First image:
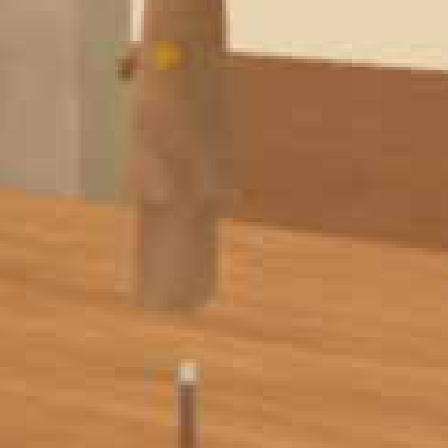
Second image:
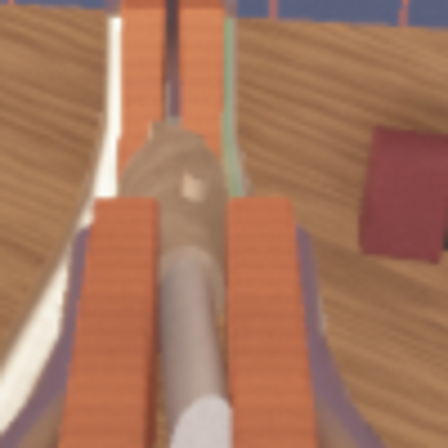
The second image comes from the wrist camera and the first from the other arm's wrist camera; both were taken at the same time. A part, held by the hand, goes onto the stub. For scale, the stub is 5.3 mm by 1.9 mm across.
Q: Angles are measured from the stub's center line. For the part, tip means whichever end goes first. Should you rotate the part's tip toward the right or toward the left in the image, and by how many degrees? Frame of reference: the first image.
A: Toward the right, 1.7°
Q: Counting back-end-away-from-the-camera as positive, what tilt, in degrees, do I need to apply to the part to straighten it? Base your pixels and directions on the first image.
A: -9.3 degrees
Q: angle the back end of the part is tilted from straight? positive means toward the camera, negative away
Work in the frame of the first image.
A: -9.3°
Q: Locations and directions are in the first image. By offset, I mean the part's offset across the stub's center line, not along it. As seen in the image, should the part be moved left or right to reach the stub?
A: Right
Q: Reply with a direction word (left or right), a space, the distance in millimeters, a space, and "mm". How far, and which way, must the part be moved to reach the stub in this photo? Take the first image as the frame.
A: right 1.2 mm
